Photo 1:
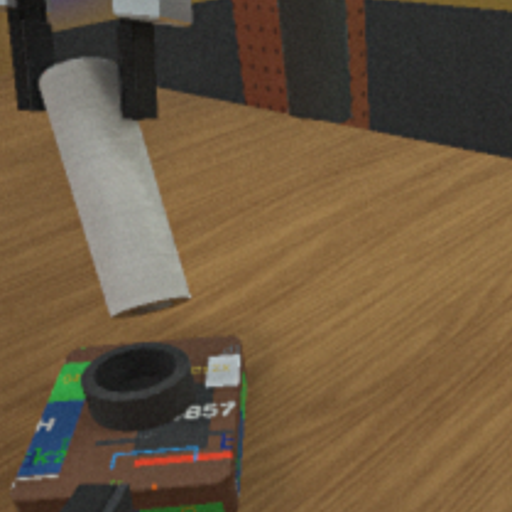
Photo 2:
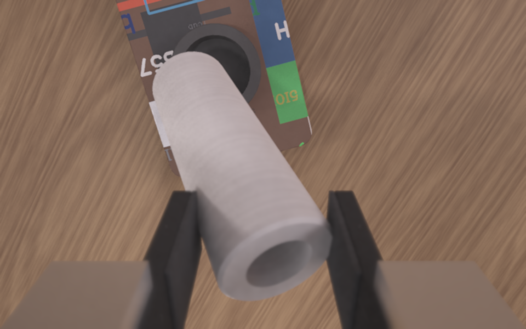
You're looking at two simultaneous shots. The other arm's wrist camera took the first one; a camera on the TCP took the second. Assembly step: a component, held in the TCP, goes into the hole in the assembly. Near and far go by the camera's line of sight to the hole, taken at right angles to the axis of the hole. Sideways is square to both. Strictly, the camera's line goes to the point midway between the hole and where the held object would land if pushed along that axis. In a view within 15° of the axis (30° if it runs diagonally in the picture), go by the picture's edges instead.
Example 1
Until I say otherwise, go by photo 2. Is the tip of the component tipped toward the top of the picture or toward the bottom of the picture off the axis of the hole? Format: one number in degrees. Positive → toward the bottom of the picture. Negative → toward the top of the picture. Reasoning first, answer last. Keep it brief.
Tip at x=191, y=87
50 mm back along its center line: x=234, y=174
If it were straight, that would be at x=165, y=88
The difference has a component of 90.1 px toward the bottom of the picture
At about 3.88 px/mm, that's 90.1 / 3.88 = 23.2 mm
Its rear end leans asin(23.2 / 50) = 28° that way, so its tip points toward the top of the picture
=> -28
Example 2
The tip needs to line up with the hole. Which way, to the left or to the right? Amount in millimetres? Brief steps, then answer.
Tip at x=191, y=87, hole at x=215, y=71
Gap along the axis ≈ 21.4 mm
Pushed straight in, it lands at x=197, y=87
Its miss has a component of 19.0 px to the left
Scale that way ≈ 2.37 px/mm
Offset = 19.0 / 2.37 = 8.0 mm
=> 8.0 mm right
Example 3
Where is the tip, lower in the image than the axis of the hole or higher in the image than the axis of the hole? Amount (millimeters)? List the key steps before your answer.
Tip at x=191, y=87, hole at x=215, y=71
Gap along the axis ≈ 21.4 mm
Pushed straight in, it lands at x=197, y=87
Its miss has a component of 16.5 px toward the bottom of the picture
Scale that way ≈ 2.42 px/mm
Offset = 16.5 / 2.42 = 6.8 mm
=> 6.8 mm lower
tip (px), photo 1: x=151, y=308
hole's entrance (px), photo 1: x=135, y=369
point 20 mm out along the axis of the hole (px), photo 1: x=122, y=320
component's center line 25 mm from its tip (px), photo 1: x=130, y=237
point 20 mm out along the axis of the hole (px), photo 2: x=212, y=69
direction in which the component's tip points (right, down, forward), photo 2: [-0.37, -0.62, 0.69]
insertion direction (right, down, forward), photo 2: [-0.07, -0.21, 0.98]
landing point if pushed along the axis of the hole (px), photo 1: x=163, y=360
